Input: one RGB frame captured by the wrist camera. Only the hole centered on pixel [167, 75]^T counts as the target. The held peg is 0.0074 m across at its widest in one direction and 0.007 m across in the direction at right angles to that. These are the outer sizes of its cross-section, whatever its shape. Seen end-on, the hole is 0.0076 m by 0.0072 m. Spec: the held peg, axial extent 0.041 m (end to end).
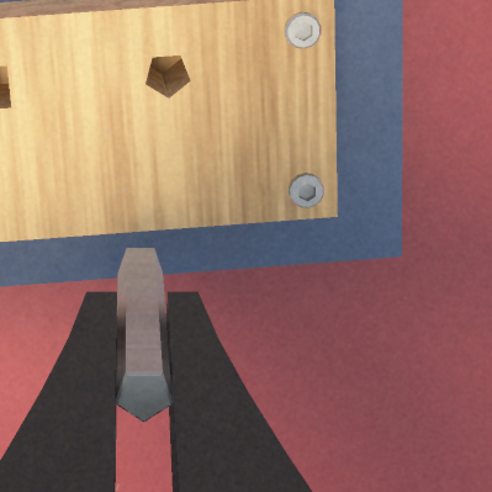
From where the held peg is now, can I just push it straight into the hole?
Not yet. Turn the held peg 4 deg counterclockwise, as seen from its tail end. Shift the held peg 10 mm right and 28 mm towards the camera. Then guide it straight in.
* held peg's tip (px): [140, 264]
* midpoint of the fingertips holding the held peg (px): [141, 314]
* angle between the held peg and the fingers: 14 deg
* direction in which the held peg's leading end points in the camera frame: [0.00, -0.26, 0.97]
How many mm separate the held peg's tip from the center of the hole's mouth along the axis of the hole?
Hard to tell when looking along the axis: about 0 to 14 mm. A look from the side would settle it.
